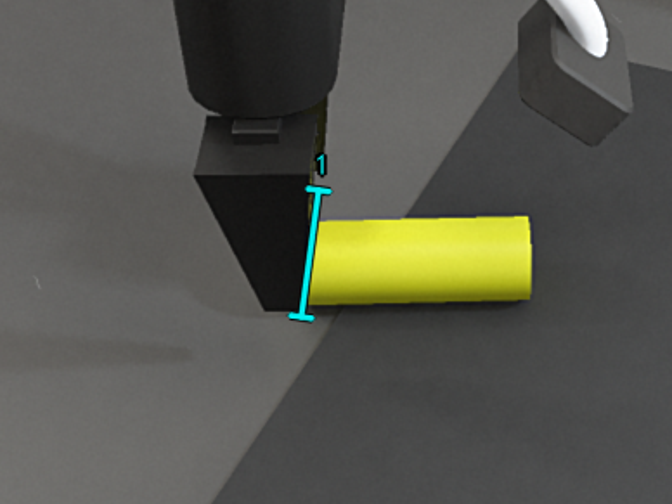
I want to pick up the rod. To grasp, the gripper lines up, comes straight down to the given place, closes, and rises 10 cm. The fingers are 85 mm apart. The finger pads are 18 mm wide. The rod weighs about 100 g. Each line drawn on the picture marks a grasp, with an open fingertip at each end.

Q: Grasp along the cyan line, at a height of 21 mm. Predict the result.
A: It's held firmly, and lifts cleanly.
